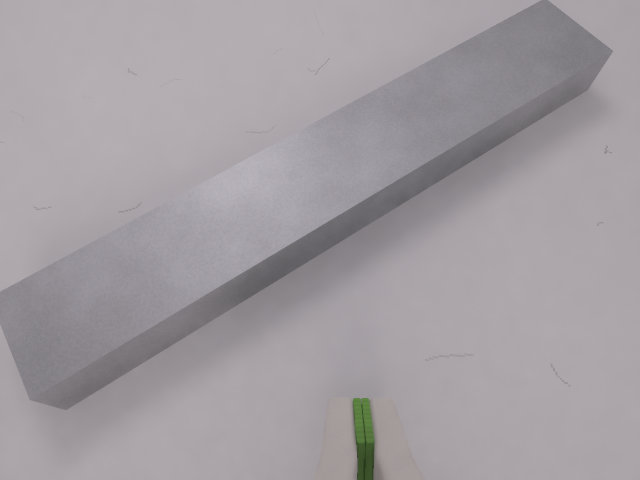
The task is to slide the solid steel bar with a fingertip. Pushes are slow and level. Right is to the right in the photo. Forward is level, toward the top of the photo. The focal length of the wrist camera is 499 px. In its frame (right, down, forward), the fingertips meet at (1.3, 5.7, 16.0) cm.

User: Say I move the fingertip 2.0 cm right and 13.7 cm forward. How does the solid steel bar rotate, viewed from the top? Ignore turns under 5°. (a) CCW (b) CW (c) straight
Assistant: a
